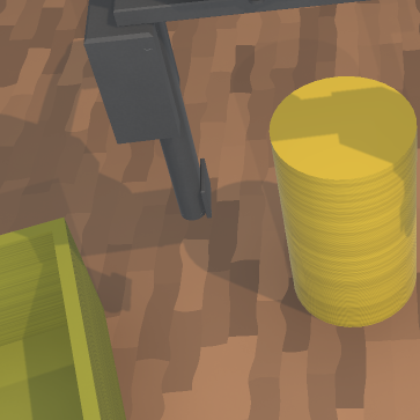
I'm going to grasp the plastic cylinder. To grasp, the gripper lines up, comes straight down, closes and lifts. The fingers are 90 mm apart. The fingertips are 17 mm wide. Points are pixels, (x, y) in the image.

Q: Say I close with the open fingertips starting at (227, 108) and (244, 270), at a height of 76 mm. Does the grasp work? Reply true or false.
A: false
